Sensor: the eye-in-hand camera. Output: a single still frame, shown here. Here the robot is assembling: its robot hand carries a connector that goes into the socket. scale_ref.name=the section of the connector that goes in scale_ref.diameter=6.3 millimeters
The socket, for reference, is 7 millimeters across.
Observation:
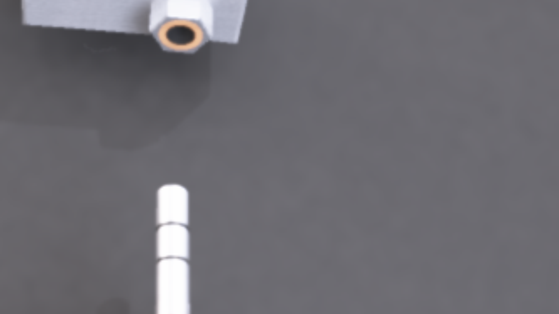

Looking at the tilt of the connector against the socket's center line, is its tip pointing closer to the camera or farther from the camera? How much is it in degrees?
0°
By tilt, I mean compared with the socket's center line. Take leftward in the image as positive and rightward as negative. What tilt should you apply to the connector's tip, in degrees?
-3°
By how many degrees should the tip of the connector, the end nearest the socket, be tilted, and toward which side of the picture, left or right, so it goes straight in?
3° to the right
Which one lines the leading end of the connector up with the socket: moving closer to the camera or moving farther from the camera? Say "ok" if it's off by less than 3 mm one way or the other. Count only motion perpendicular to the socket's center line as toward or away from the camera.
ok
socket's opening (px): x=180, y=35
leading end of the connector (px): x=172, y=190
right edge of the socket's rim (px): x=195, y=35
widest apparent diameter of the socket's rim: 30 px
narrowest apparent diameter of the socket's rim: 20 px
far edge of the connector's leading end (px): x=172, y=196
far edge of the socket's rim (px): x=180, y=45
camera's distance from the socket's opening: 20.5 cm
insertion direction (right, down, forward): [0.07, -0.88, 0.47]
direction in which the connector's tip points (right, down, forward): [0.03, -0.88, 0.47]
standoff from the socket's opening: 43 mm
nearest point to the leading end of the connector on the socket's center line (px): x=173, y=190
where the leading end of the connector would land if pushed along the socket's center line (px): x=179, y=35
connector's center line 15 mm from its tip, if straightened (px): x=168, y=255
